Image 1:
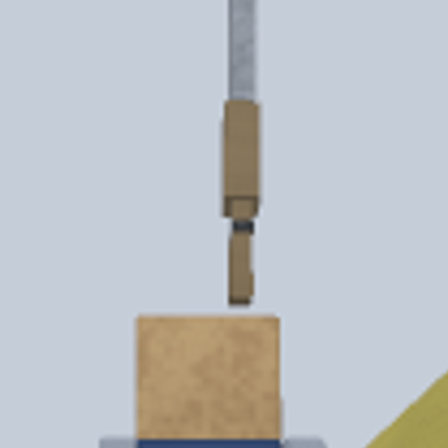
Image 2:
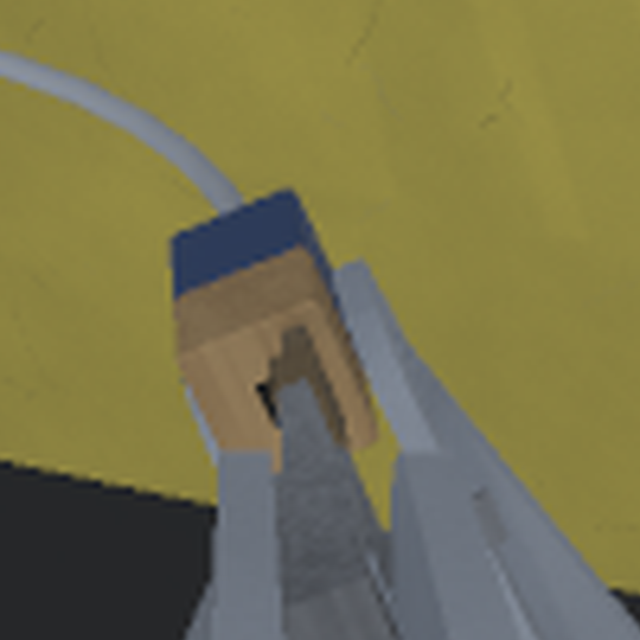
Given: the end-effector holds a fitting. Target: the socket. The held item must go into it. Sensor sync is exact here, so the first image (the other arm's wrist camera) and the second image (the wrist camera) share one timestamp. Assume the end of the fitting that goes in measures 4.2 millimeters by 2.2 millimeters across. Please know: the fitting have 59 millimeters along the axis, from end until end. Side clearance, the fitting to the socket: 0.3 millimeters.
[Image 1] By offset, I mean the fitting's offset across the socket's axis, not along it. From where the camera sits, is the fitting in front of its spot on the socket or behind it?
behind
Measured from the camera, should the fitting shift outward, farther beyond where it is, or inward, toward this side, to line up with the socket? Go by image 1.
Inward
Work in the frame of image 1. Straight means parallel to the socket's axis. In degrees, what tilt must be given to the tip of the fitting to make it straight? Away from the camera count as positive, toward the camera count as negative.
+12°
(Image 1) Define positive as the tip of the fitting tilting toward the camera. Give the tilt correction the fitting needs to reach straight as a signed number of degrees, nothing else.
-12
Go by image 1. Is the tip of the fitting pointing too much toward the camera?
Yes
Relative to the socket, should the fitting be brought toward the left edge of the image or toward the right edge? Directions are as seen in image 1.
It should be brought toward the left edge.
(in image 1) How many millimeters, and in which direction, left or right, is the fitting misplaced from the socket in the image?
3.6 mm, right
